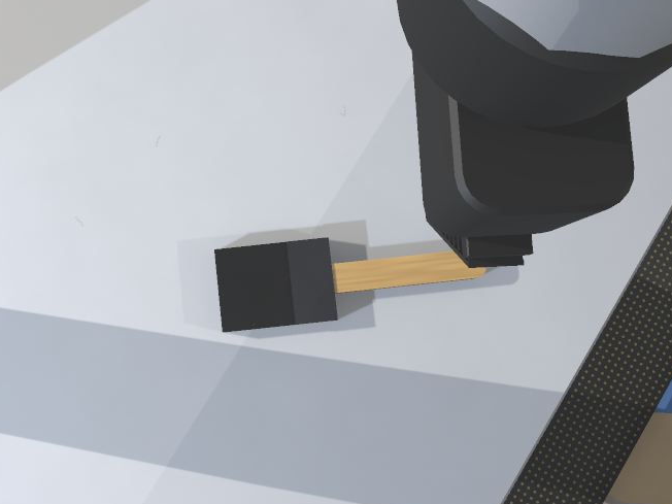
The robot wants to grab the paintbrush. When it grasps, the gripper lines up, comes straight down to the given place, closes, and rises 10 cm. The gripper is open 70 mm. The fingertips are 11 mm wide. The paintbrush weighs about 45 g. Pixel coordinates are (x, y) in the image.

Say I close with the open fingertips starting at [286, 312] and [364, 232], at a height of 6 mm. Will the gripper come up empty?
Yes
